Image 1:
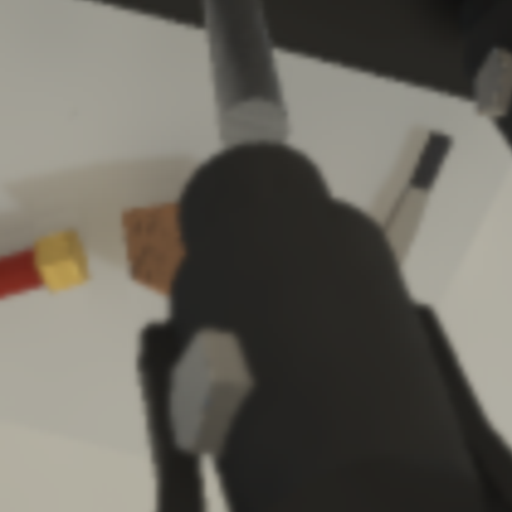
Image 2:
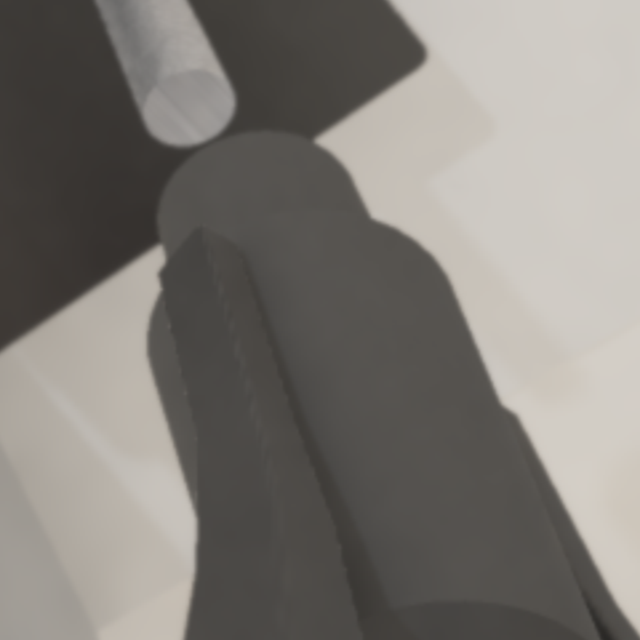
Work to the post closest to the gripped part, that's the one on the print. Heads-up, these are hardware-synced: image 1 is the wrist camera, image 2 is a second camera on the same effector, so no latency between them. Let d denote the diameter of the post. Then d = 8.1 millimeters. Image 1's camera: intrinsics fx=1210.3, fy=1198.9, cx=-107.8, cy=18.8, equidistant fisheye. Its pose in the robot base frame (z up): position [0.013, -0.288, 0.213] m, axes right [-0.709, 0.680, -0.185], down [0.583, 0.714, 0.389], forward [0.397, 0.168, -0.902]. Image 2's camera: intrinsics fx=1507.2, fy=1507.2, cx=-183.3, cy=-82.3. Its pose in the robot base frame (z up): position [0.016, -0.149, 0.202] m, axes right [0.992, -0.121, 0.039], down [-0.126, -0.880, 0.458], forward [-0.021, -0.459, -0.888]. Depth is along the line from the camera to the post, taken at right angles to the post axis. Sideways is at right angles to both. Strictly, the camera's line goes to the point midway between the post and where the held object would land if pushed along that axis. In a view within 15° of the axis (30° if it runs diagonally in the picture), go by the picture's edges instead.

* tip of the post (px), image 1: (254, 131)
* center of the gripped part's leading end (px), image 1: (252, 206)
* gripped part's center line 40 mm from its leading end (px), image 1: (347, 480)
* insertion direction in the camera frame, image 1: [0.19, -0.39, 0.90]
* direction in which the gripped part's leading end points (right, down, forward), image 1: [0.06, -0.39, 0.92]
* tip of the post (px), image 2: (189, 108)
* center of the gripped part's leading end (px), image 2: (257, 214)
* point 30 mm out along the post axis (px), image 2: (297, 348)
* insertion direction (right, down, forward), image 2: [-0.04, -0.46, 0.89]
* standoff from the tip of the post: 15.0 mm
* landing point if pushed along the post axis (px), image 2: (207, 108)
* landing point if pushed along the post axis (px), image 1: (242, 137)
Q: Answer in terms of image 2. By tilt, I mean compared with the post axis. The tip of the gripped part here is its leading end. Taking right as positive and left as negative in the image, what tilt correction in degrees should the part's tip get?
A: -3°
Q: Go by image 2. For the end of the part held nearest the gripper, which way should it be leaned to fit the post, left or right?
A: right
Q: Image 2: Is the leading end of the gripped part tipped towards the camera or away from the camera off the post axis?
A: away
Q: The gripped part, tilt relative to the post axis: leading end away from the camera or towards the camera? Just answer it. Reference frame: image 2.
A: away
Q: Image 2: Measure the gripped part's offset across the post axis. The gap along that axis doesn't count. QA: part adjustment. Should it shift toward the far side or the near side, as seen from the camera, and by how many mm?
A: Near side, 0.8 mm
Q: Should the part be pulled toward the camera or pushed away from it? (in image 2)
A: pulled
